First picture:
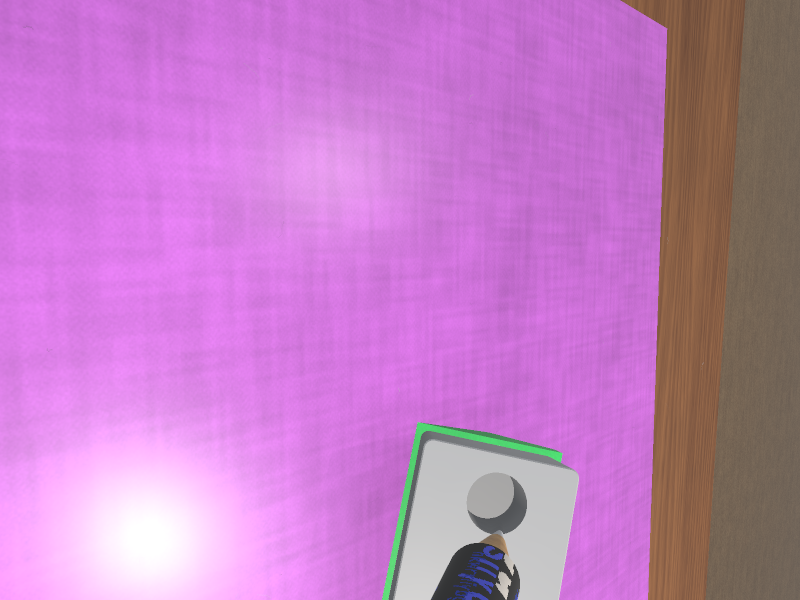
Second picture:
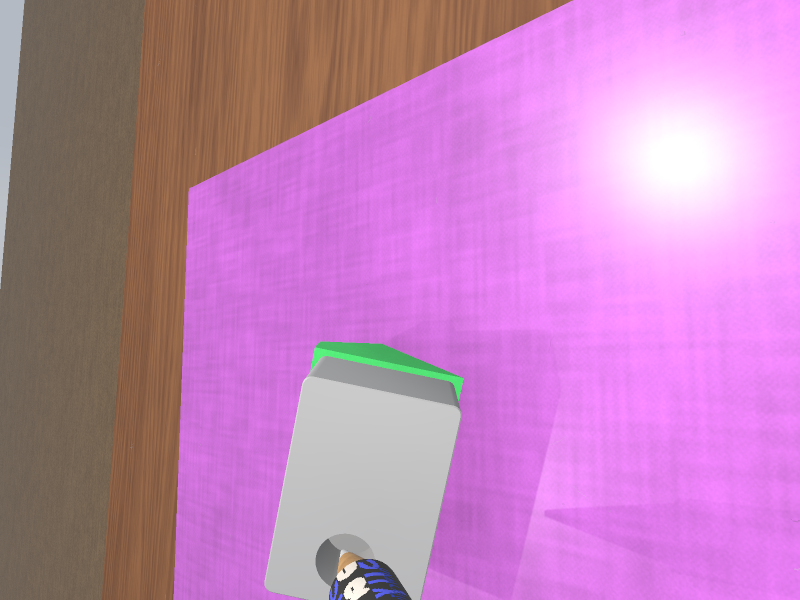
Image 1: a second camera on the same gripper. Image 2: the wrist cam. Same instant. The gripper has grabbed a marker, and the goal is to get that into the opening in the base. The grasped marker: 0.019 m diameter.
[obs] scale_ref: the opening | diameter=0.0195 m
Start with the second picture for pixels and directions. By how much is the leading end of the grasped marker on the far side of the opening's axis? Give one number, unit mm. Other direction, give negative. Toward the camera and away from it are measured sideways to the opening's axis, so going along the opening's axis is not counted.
-7.4

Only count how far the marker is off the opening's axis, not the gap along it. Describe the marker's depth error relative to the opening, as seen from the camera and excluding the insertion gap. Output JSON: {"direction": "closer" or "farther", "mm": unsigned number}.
{"direction": "closer", "mm": 7.4}

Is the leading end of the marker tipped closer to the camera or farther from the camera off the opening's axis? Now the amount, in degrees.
12° farther

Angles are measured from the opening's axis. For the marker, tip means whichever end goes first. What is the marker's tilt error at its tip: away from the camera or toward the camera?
The tip is off by 12° away from the camera.

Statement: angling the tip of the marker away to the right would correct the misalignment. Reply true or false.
true

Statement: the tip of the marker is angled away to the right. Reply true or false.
false
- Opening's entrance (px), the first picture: (496, 503)
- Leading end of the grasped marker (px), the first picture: (499, 533)
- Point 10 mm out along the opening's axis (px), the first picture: (501, 509)
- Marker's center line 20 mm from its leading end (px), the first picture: (489, 560)
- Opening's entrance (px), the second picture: (345, 562)
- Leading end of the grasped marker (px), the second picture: (343, 552)
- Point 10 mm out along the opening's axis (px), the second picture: (341, 579)
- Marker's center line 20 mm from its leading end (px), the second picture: (356, 577)
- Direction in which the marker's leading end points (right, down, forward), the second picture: [-0.25, 0.04, 0.97]
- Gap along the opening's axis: 7.6 mm
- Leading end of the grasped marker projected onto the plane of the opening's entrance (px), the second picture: (346, 540)
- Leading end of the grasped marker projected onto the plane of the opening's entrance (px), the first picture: (496, 527)

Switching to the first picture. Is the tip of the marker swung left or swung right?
It's swung right.

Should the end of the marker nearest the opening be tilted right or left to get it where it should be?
left
